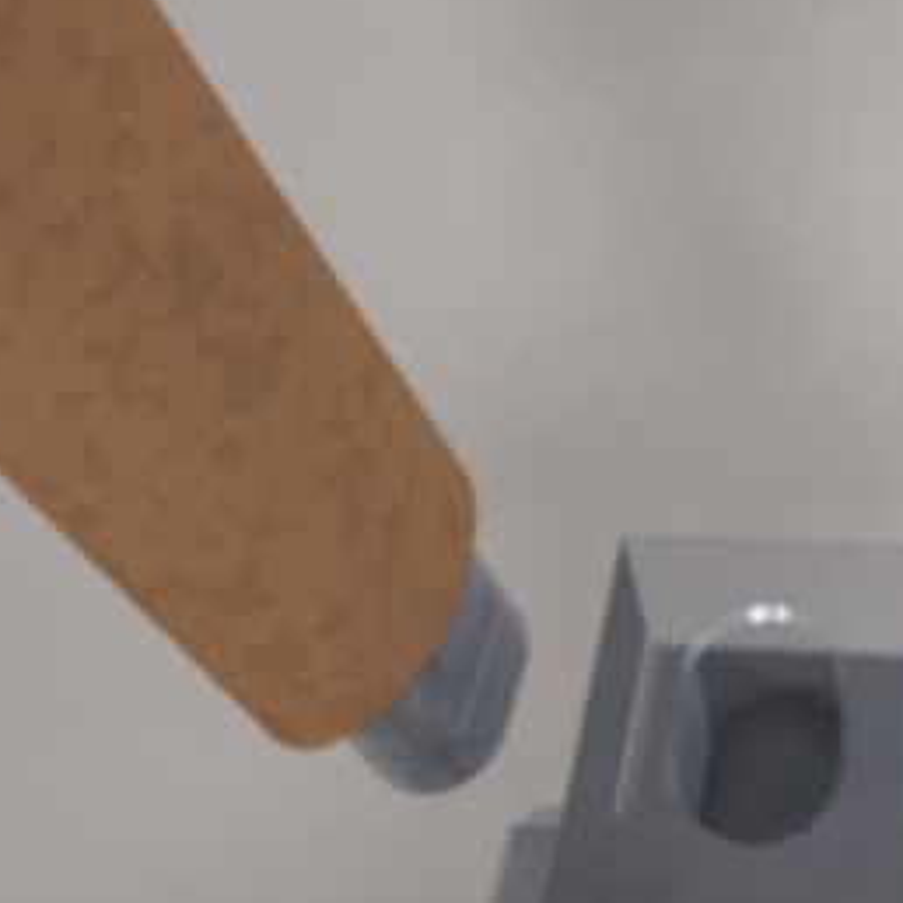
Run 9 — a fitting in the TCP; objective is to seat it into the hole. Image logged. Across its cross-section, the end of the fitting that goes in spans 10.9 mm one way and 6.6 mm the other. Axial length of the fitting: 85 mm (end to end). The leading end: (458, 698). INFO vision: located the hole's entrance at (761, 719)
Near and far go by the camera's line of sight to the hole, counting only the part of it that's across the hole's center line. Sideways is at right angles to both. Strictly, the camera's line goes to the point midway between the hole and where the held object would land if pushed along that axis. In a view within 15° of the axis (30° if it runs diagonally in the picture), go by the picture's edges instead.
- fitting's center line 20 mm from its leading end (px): (245, 435)
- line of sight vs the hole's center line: 29°
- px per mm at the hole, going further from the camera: 17.9
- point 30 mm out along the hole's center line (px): (694, 289)
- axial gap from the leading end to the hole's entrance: 1 mm
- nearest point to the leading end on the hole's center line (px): (759, 707)
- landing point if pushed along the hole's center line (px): (464, 711)
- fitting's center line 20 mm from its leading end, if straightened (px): (337, 442)

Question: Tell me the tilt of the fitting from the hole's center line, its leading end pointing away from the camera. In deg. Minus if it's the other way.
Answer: -6

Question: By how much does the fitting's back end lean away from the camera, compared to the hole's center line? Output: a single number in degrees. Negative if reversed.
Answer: 6

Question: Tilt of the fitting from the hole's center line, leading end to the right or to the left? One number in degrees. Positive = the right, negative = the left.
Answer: 10

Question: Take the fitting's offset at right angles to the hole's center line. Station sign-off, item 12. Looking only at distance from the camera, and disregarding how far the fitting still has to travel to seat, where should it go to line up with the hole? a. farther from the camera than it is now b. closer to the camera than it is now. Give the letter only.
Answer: b

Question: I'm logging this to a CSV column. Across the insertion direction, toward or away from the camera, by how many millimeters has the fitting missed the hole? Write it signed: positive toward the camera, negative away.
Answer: -6
